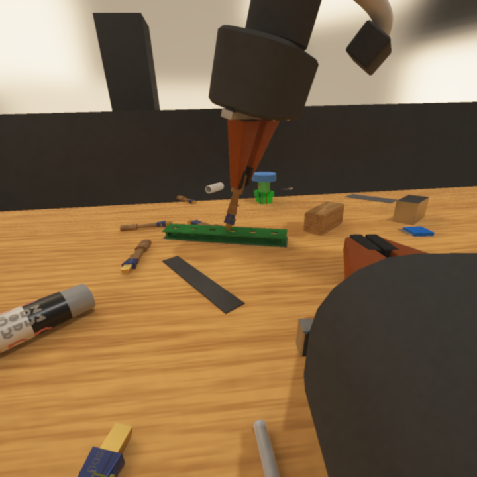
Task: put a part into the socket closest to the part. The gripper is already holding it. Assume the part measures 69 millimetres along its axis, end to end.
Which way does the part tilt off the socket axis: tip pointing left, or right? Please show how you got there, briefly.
Tip at [227, 229]
30 mm back along its center line: [233, 206]
If it were straight, that would be at [225, 205]
The difference has a component of 7.8 px right
At about 0.91 px/mm, that's 7.8 / 0.91 = 8.6 mm
Its back end leans asin(8.6 / 30) = 17° that way, so its tip points left
Final answer: left
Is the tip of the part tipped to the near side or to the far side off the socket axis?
far side
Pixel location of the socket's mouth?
[232, 230]
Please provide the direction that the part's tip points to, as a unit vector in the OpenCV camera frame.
[-0.23, 0.80, 0.55]
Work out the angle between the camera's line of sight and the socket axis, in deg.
62°
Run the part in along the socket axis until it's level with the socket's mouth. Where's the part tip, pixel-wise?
[227, 230]
